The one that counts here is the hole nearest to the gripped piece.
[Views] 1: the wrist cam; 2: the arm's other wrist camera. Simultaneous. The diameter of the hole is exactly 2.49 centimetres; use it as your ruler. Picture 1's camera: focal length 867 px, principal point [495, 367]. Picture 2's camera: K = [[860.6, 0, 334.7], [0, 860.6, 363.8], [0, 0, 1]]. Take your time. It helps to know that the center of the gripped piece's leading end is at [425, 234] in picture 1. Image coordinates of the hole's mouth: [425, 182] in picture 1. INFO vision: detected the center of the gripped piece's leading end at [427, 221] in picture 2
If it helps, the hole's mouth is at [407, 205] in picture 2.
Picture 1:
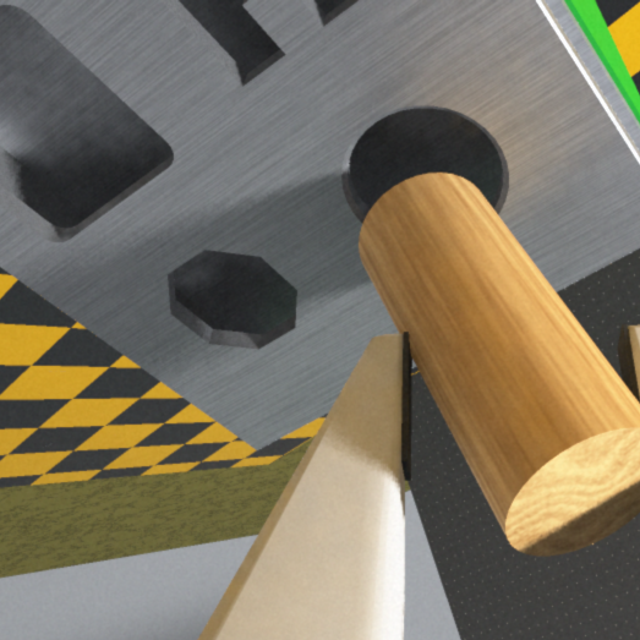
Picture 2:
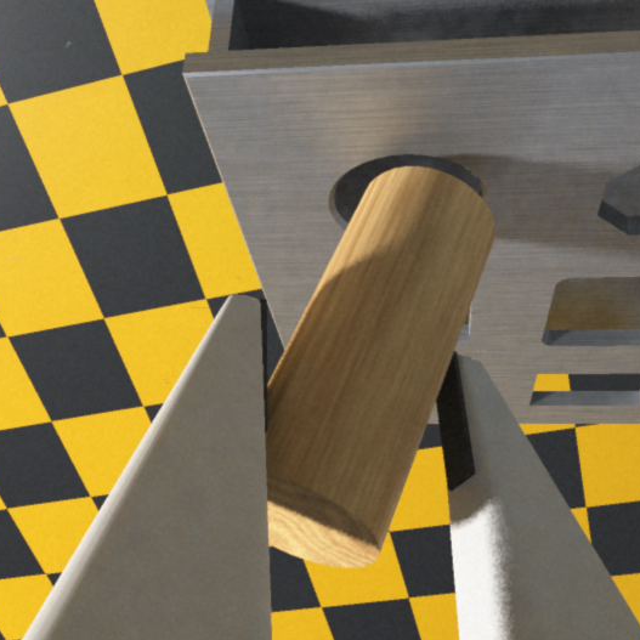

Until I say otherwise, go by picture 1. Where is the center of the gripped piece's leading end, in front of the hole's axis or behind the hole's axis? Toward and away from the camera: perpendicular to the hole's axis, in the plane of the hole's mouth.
behind
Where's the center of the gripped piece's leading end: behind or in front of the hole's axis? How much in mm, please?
5.5 mm behind
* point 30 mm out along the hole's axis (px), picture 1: [423, 304]
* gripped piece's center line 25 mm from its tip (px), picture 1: [487, 332]
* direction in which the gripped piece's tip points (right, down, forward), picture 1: [-0.40, -0.65, 0.65]
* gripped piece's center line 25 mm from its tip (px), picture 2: [376, 338]
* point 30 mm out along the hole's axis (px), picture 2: [406, 367]
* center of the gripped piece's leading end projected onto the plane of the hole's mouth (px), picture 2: [427, 188]
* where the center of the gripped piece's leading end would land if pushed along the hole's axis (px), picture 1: [425, 211]
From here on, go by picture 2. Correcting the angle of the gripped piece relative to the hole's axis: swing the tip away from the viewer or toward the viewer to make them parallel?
toward
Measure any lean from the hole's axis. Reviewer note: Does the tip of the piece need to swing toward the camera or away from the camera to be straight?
The tip needs to swing 12° toward the camera.
